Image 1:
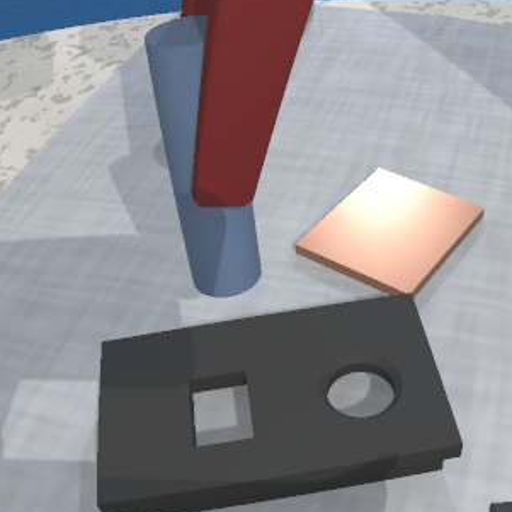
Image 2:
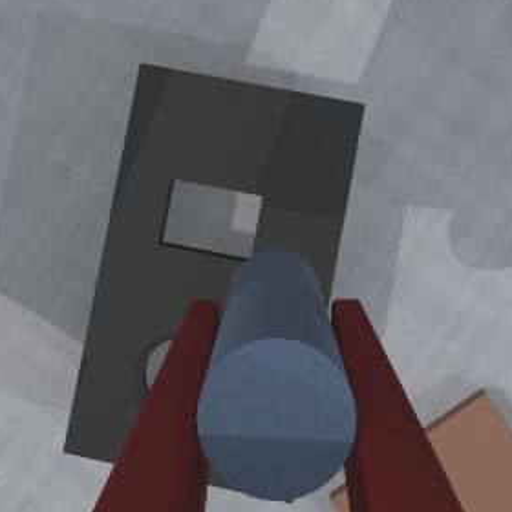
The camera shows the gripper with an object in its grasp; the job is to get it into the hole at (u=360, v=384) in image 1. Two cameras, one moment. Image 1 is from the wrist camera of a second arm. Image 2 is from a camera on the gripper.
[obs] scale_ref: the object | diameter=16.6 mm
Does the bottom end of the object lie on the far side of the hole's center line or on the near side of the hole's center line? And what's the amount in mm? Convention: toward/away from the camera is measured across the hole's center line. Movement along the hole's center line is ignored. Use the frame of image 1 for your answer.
far side, 16 mm
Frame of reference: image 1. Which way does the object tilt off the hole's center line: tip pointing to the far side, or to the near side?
near side
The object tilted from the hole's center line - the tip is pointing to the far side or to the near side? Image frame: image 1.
near side
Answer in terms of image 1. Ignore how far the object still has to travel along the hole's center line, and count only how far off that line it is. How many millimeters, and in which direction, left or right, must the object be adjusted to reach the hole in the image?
29 mm, right
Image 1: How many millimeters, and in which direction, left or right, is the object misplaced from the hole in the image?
29 mm, left
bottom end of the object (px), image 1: (227, 274)
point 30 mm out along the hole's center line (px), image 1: (359, 300)
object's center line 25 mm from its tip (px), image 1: (211, 186)
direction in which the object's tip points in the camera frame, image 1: [0.00, 0.67, 0.75]
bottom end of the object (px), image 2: (275, 293)
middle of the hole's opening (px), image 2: (179, 381)
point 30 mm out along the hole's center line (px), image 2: (151, 433)
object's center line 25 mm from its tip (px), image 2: (275, 329)
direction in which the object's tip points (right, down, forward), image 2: [0.01, 0.06, 1.00]
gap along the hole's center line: 28 mm
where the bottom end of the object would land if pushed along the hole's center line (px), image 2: (280, 268)
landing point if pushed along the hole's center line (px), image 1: (242, 350)
